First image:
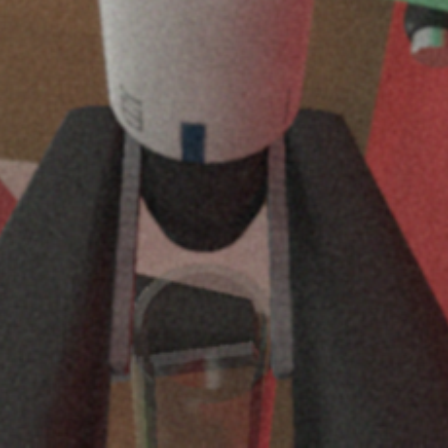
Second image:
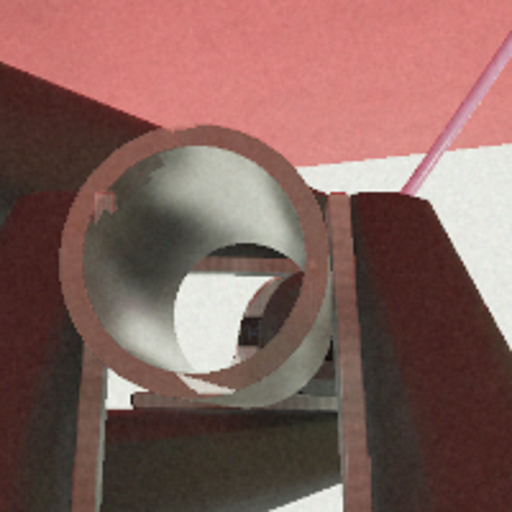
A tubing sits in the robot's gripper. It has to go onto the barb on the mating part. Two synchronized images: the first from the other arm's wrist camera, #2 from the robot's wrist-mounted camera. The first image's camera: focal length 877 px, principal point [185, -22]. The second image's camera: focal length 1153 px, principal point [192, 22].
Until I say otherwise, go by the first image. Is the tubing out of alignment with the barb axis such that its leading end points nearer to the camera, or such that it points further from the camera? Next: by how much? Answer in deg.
6° further
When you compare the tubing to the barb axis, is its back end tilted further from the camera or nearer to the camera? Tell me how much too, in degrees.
6° nearer
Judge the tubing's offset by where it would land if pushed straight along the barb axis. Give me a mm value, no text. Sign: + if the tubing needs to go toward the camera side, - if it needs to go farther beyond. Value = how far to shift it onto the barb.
-10.1
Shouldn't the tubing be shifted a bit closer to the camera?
No
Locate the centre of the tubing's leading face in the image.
[204, 327]
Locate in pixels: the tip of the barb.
[203, 210]
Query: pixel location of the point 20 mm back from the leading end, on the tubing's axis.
[202, 406]
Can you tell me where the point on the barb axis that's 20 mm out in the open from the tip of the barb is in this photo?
[202, 287]
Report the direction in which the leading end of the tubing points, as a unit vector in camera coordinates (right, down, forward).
[0.00, -0.80, -0.60]
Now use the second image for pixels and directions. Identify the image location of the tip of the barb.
[328, 327]
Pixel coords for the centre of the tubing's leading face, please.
[245, 315]
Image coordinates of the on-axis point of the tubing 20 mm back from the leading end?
[229, 297]
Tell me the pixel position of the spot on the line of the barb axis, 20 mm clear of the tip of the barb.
[344, 312]
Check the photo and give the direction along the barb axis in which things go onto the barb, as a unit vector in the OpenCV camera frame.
[0.02, 0.33, 0.94]
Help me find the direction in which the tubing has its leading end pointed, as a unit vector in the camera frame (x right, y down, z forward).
[0.12, 0.33, 0.94]
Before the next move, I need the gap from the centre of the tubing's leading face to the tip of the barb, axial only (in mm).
11.2
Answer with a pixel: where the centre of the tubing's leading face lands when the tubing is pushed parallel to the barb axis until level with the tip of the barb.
[243, 324]
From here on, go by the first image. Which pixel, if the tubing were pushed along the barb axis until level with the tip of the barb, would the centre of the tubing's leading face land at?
[205, 283]
